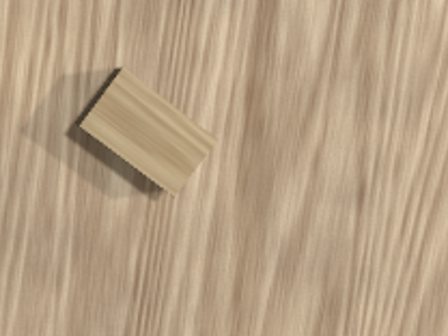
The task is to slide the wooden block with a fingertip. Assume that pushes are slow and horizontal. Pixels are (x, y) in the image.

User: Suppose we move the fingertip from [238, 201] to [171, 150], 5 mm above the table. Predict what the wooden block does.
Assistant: It slides along with almost no turn.
